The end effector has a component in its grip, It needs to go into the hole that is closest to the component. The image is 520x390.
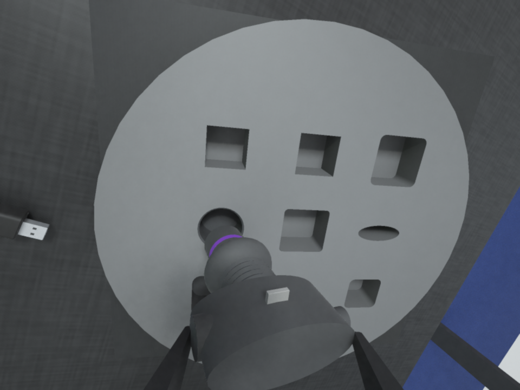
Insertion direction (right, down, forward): [-0.16, -0.34, 0.93]

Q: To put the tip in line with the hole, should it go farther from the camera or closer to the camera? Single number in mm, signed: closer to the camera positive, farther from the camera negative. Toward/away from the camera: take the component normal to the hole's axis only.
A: +6.7
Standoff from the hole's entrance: 4.5 mm

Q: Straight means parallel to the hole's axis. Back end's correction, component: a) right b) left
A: b

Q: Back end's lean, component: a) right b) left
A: a
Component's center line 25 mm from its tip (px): (236, 264)
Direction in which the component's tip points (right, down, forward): [-0.38, -0.33, 0.86]

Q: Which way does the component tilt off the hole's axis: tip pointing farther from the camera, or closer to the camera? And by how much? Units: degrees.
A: 1.3 deg closer

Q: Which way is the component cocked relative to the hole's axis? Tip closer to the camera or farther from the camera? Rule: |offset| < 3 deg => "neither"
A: neither
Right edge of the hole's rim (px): (242, 227)
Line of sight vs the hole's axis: 26.5 deg
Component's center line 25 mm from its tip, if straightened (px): (225, 265)
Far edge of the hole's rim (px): (222, 247)
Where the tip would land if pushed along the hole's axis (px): (223, 238)
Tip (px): (223, 242)
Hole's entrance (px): (221, 229)
